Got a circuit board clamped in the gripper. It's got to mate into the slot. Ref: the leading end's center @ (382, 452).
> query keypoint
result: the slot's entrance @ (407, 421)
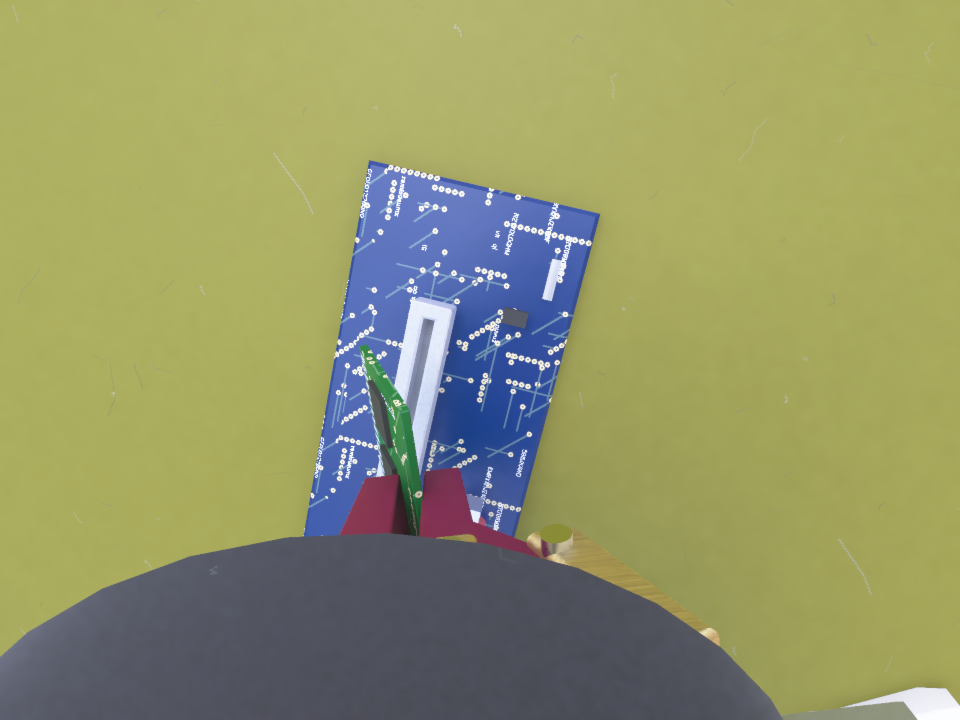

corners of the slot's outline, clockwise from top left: (422, 318), (434, 321), (392, 516), (382, 513)
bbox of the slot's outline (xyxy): [382, 318, 434, 516]
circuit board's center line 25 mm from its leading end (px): (414, 517)
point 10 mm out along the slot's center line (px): (396, 435)
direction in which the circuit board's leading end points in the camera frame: [-0.36, -0.35, 0.86]
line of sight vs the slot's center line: 23°

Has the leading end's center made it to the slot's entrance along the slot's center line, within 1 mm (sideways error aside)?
no

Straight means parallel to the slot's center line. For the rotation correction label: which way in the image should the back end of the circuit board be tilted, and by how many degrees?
Left, 29°

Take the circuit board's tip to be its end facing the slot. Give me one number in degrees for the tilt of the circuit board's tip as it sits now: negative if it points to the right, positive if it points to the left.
+29°

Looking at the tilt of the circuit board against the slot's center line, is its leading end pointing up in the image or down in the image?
up

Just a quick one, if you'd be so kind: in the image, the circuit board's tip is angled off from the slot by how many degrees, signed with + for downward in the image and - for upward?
-8°

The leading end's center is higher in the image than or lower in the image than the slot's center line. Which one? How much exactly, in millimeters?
lower, 0.7 mm

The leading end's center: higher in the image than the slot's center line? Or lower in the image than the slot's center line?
lower

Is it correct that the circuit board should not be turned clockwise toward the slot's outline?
No

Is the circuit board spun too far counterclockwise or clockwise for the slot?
Counterclockwise
